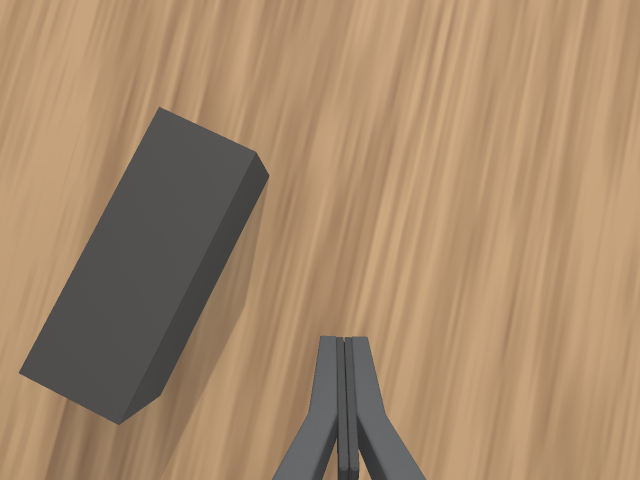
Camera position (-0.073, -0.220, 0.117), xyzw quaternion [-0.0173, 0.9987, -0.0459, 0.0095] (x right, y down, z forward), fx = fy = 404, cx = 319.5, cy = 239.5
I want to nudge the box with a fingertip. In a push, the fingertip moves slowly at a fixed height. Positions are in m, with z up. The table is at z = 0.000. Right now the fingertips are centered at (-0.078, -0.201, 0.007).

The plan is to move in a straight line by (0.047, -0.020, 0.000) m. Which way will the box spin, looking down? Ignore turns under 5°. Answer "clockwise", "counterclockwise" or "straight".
straight
